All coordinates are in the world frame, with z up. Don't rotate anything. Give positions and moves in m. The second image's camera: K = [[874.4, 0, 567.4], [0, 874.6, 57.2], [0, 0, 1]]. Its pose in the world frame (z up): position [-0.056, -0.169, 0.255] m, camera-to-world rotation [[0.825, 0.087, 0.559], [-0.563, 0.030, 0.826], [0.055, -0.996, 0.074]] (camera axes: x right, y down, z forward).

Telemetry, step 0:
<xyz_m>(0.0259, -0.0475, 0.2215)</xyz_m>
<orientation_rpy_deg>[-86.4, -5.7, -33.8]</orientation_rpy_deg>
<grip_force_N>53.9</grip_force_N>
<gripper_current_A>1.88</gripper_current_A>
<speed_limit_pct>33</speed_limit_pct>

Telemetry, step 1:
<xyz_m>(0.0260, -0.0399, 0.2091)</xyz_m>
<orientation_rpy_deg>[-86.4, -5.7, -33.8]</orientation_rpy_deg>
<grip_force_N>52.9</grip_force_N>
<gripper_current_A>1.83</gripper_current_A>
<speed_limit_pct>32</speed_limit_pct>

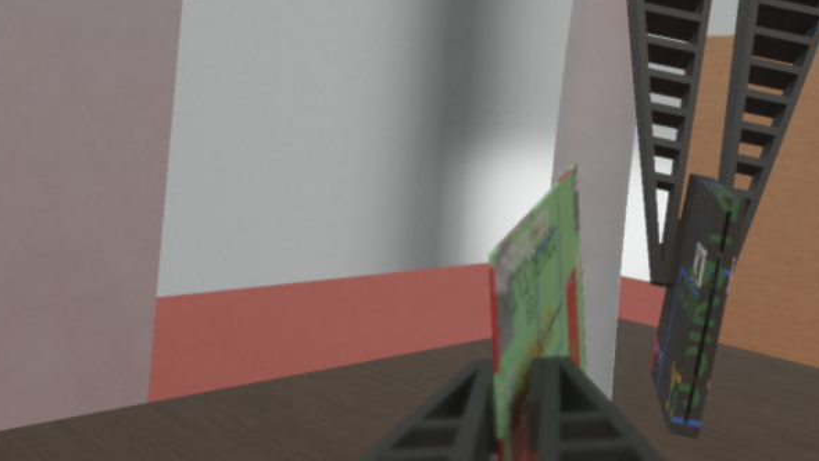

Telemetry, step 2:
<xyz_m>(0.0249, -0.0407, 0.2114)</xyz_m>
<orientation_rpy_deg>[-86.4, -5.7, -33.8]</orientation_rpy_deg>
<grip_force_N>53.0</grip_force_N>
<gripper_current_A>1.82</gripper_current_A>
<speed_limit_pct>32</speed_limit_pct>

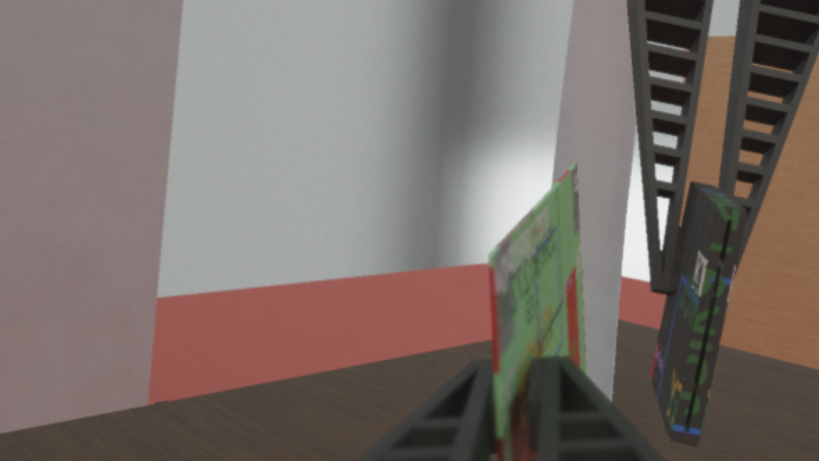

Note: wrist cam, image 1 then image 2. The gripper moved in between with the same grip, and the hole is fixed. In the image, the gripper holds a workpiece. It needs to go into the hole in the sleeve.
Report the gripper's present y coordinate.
-0.0407 m

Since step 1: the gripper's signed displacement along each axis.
(-0.0011, -0.0008, 0.0023)
